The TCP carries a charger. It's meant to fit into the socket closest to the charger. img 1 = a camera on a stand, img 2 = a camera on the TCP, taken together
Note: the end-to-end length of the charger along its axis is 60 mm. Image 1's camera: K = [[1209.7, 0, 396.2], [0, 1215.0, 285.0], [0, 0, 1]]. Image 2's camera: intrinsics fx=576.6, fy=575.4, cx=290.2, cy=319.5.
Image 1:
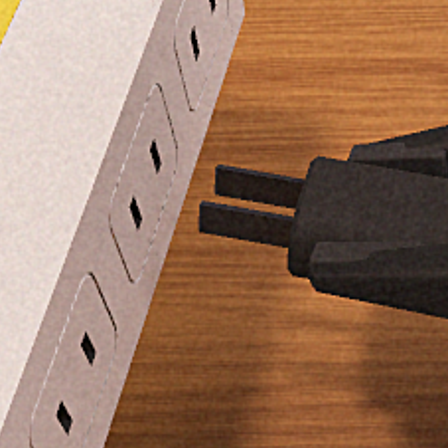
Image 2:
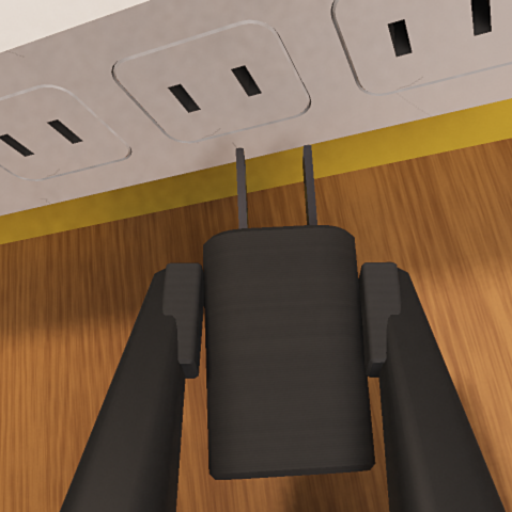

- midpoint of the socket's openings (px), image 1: (145, 184)
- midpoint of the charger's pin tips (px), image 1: (207, 197)
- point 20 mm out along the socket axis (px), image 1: (254, 199)
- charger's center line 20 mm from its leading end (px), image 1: (310, 215)
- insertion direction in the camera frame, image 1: [-0.98, -0.14, 0.10]
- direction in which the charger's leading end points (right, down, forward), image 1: [-0.98, -0.17, 0.01]
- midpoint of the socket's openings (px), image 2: (215, 90)
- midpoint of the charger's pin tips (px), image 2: (273, 153)
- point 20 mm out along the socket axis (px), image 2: (211, 186)
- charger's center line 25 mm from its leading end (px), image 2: (281, 277)
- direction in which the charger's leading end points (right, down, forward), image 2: [-0.06, -0.97, 0.23]
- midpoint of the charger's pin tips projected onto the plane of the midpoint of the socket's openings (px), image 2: (273, 119)
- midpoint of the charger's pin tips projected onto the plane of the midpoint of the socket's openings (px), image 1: (167, 191)

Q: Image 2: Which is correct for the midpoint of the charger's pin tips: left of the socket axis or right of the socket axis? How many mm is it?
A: 11 mm right

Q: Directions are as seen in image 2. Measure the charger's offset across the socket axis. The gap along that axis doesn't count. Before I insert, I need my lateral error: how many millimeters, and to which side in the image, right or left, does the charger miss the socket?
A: 11 mm, right

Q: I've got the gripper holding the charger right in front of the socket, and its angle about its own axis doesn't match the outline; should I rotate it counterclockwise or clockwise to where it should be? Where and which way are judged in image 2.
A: Rotate it 21.2° counterclockwise.

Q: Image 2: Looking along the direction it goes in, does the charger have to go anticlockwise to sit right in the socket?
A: Yes

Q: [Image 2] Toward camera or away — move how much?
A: 8 mm toward the camera.

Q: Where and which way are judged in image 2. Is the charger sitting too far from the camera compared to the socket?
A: Yes

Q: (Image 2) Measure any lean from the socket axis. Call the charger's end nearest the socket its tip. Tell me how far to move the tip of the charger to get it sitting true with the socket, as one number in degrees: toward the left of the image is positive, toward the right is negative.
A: -3.4°

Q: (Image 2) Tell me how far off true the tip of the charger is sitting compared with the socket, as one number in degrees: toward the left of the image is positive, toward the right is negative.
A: 3.4°

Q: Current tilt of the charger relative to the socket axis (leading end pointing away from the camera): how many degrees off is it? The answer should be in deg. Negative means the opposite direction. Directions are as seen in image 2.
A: -4.4
